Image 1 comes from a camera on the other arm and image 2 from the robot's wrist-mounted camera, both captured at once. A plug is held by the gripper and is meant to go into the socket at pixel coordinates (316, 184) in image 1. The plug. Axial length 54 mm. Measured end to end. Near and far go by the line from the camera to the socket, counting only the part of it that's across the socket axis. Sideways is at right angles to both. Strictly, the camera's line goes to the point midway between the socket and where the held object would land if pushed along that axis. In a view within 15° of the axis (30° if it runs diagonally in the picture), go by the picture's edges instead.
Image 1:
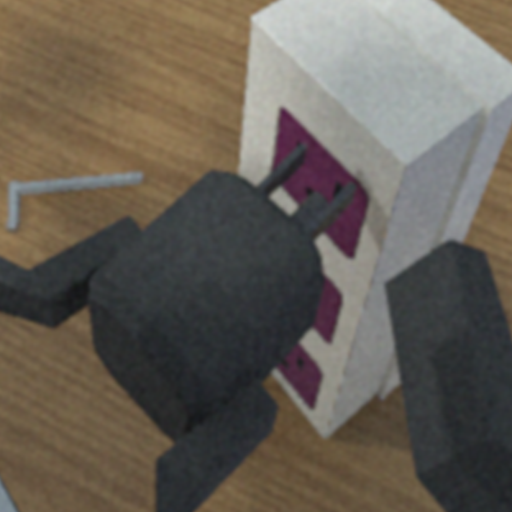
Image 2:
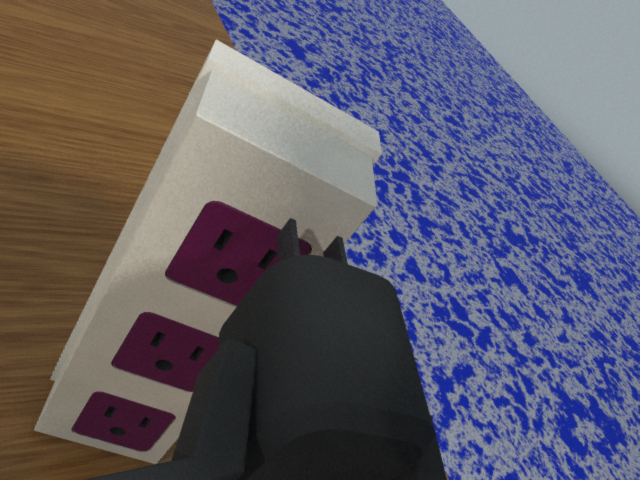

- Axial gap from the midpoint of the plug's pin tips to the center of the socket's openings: 8 mm
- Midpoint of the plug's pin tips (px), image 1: (324, 184)
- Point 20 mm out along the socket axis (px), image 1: (249, 233)
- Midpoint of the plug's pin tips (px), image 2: (298, 249)
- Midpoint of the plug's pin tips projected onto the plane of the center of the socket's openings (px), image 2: (299, 228)

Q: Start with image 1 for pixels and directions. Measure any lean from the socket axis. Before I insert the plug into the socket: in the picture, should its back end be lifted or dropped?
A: Lifted

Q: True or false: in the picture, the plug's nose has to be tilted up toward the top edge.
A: False
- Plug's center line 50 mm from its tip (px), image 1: (151, 358)

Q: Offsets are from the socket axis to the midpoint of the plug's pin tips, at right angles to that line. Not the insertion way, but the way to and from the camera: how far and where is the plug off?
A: 20 mm too close to the camera

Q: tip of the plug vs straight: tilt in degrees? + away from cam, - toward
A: +3°
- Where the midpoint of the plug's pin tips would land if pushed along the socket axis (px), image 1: (351, 165)
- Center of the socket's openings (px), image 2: (236, 262)
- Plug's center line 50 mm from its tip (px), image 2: (323, 454)
